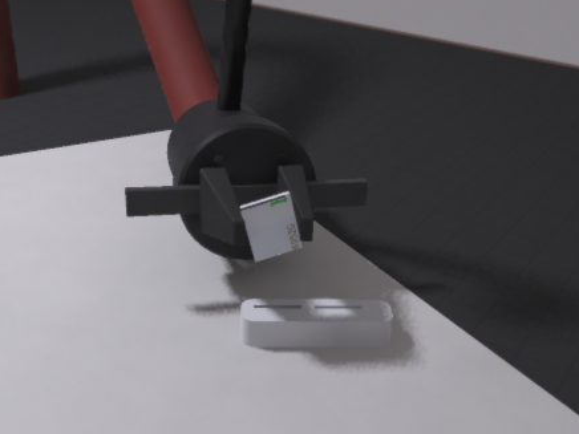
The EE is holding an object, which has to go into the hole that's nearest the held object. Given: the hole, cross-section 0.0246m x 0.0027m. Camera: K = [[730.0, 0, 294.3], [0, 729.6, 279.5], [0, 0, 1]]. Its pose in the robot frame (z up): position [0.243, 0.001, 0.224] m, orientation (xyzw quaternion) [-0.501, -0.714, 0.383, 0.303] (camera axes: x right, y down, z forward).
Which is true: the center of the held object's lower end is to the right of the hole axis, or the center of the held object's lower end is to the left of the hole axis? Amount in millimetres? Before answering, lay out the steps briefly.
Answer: Leading end at (278, 253), hole at (277, 306)
Gap along the axis ≈ 31.5 mm
Pushed straight in, it lands at (276, 307)
Its miss has a component of 1.5 px to the left
Scale that way ≈ 1.95 px/mm
Offset = 1.5 / 1.95 = 0.8 mm
Final answer: 0.8 mm left
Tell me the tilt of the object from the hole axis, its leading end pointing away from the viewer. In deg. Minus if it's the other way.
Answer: 8
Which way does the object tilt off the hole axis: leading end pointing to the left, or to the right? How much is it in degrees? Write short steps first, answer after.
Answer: Leading end at (278, 253)
30 mm back along its center line: (265, 203)
If it were straight, that would be at (280, 198)
The difference has a component of 15.1 px to the left
At about 2.14 px/mm, that's 15.1 / 2.14 = 7.1 mm
Its tail end leans asin(7.1 / 30) = 14° that way, so its leading end points to the right
Final answer: 14 degrees right
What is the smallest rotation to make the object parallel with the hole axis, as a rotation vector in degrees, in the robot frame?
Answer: [-11, -11, 0]
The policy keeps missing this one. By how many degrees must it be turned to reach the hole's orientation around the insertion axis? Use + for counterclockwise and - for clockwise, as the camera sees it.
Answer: -11°
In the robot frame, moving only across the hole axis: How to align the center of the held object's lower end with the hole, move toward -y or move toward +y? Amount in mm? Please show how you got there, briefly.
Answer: Move to the right ≈ 0.8 mm, along [-0.31, 0.95, 0.00]
Move away from the viewer ≈ 0.5 mm, along [-0.95, -0.31, 0.00]
y: 0.8 × 0.95 + 0.5 × -0.31 = 0.6 mm
Final answer: 0.6 mm +y
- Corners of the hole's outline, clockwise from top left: (253, 305), (301, 305), (301, 308), (253, 308)
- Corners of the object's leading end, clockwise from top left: (254, 260), (301, 245), (302, 247), (255, 262)
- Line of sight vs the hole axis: 56 degrees
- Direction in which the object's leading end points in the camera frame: [0.19, 0.76, 0.62]
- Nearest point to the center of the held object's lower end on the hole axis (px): (280, 253)
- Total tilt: 16 degrees
